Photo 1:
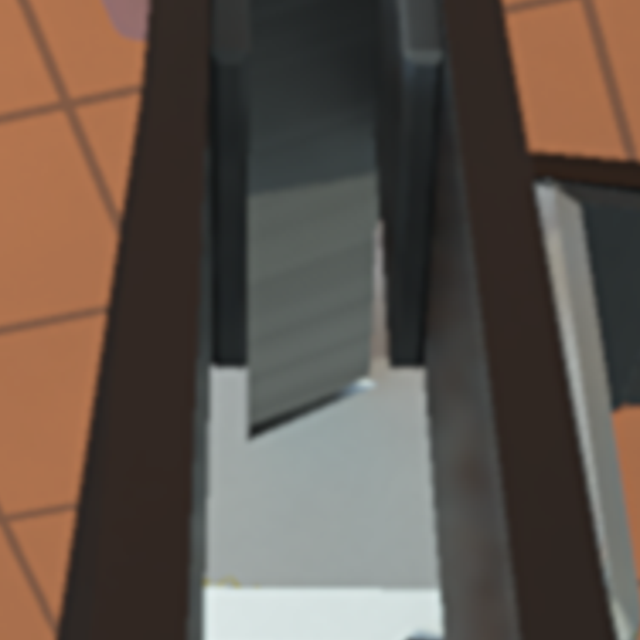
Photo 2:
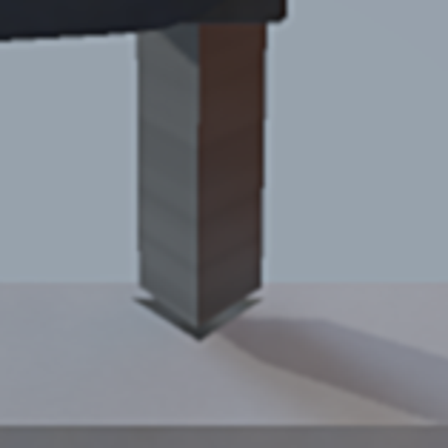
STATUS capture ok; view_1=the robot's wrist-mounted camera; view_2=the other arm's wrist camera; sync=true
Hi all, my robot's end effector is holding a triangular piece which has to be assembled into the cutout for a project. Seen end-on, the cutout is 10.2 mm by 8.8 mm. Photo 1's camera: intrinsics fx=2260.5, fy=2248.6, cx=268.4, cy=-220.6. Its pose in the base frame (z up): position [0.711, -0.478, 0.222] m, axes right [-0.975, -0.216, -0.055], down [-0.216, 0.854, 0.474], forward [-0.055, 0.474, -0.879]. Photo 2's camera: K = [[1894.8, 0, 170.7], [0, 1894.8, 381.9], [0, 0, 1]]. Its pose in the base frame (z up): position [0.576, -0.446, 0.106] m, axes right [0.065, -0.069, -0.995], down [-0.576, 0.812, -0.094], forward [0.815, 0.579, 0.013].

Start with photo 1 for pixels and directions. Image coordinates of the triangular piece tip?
(290, 374)
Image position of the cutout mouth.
(290, 384)
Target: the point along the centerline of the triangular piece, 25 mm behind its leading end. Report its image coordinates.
(296, 94)
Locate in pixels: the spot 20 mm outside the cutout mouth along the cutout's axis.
(295, 165)
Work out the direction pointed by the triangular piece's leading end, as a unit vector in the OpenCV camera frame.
[-0.01, 0.84, 0.54]
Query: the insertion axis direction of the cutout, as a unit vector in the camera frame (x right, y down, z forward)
[-0.01, 0.84, 0.54]
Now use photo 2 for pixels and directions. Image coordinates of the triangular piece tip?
(198, 300)
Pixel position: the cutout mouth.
(198, 311)
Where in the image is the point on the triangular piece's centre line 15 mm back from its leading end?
(200, 99)
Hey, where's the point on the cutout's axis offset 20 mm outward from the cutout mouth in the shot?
(199, 42)
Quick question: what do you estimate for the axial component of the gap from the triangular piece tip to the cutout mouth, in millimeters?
0.9 mm
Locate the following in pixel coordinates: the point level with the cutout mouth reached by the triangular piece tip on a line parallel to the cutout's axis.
(198, 311)
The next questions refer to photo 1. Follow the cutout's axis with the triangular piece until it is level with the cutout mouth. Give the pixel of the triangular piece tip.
(290, 383)
